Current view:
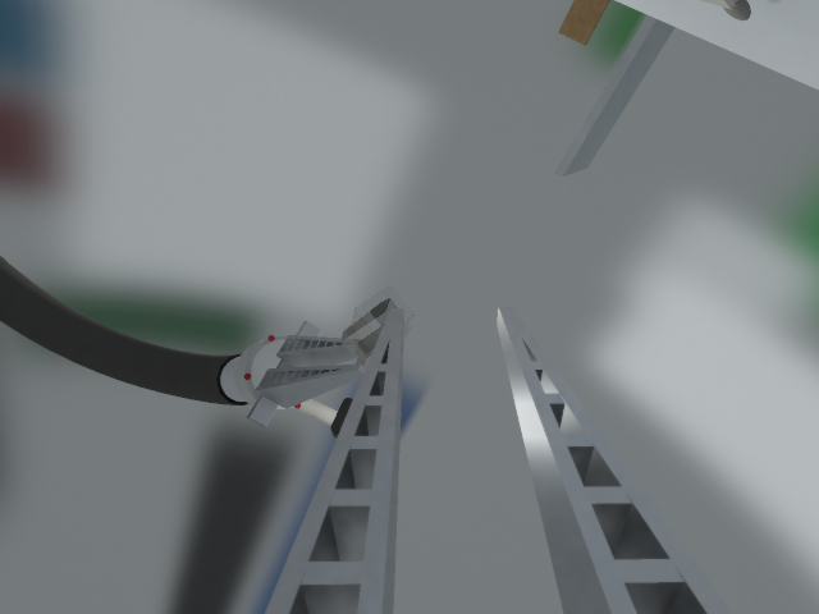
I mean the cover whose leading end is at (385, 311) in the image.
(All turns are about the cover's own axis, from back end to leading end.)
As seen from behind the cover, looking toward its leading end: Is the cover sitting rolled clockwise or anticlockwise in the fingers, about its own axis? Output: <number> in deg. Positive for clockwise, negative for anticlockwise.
-27
